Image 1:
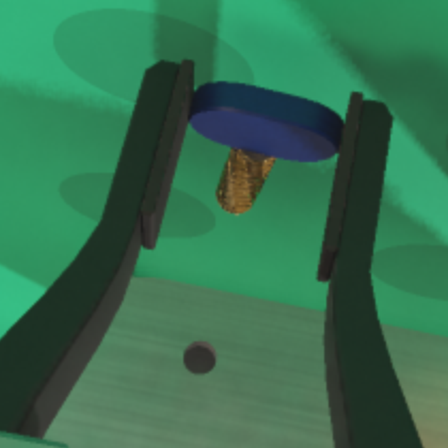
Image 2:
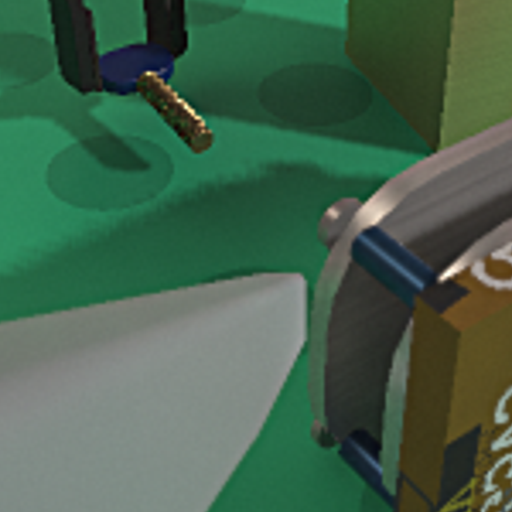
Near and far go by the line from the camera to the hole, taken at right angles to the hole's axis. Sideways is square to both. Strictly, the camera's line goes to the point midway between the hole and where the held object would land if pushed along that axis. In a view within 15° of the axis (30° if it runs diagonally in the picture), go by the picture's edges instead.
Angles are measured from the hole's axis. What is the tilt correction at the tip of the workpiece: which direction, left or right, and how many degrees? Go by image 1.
Right, 3°
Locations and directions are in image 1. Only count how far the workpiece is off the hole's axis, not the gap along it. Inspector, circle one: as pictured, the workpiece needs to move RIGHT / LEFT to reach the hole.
Left
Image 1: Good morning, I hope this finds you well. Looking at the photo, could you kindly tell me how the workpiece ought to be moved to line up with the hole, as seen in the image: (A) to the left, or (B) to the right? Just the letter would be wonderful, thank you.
A
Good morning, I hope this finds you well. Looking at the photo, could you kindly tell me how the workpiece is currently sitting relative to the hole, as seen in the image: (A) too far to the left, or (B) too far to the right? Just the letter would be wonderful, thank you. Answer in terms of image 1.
B
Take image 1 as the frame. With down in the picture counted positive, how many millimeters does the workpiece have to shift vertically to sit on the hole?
3.3 mm
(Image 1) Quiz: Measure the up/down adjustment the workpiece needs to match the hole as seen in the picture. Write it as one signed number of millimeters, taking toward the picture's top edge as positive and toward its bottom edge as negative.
-3.3 mm
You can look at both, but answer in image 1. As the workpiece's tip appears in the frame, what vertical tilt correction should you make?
Tip tilted down
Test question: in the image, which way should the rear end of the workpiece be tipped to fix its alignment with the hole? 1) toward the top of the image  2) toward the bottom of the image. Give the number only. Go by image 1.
1
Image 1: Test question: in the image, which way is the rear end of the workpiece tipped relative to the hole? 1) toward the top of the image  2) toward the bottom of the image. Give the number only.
2
